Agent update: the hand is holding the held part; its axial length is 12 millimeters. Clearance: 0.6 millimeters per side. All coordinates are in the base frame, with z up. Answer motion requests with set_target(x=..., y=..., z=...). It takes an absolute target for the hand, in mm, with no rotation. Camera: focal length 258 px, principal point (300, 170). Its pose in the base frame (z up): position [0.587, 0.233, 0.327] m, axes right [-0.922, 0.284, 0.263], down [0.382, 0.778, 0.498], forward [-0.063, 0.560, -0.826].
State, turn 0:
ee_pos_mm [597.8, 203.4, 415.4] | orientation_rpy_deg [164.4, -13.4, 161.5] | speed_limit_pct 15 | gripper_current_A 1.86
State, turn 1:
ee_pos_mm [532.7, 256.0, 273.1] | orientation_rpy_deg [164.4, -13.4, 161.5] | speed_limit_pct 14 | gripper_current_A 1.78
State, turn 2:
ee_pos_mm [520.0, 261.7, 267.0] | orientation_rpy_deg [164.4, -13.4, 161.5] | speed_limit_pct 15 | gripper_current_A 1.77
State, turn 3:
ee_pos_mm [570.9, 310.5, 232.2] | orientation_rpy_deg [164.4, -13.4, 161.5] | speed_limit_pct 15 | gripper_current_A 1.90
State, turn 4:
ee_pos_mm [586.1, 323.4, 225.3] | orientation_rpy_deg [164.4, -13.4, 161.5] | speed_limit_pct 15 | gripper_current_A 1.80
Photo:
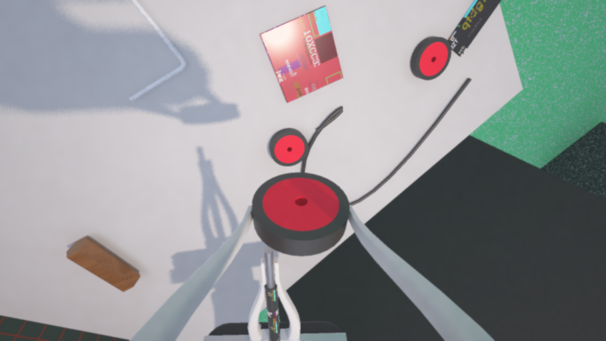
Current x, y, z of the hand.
[586.1, 323.4, 225.3]

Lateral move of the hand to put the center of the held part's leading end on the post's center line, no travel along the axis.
set_target(x=602.1, y=318.0, z=221.3)

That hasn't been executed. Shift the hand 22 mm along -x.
set_target(x=564.1, y=323.4, z=225.3)
